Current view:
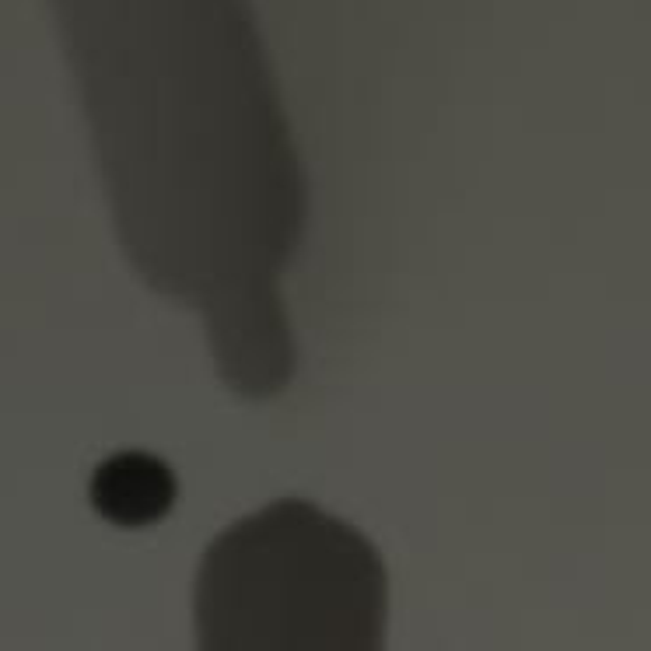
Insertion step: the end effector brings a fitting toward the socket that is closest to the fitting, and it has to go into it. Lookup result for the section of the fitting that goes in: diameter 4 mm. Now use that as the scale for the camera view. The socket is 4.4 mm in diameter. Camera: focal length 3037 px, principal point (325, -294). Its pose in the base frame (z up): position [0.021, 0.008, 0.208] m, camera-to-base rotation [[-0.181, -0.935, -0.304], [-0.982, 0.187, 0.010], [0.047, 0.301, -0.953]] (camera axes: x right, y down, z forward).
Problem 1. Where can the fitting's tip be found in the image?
(292, 529)
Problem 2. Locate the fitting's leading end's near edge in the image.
(291, 495)
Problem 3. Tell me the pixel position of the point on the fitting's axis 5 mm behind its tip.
(290, 593)
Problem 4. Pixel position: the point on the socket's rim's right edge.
(178, 487)
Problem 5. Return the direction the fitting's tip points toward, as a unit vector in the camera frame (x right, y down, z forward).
[0.00, -0.34, 0.94]
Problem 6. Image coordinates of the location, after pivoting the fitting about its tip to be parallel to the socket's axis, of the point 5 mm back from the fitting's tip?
(295, 589)
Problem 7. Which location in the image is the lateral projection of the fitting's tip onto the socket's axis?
(132, 533)
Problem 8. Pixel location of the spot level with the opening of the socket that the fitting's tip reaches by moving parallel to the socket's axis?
(289, 485)
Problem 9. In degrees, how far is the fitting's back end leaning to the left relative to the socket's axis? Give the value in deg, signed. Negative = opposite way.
3
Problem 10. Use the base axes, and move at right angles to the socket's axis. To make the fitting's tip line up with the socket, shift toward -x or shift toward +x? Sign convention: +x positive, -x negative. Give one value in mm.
1.4
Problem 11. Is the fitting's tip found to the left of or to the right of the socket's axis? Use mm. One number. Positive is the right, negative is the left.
7.7
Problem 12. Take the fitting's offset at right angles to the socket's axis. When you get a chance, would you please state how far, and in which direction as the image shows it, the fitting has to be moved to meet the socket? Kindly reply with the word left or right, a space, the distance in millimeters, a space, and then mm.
left 7.7 mm
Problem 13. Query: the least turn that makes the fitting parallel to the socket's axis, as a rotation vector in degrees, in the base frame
[3, 2, 0]
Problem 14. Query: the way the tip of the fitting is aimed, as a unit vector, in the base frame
[0.04, -0.05, -1.00]
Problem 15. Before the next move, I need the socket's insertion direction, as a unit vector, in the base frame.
[0.00, 0.00, -1.00]
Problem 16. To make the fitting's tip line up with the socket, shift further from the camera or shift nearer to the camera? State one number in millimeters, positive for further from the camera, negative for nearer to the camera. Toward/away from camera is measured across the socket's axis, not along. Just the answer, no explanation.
-0.1
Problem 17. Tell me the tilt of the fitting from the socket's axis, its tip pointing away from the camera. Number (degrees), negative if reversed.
-3
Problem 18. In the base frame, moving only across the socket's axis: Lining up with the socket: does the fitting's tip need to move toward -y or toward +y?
+y
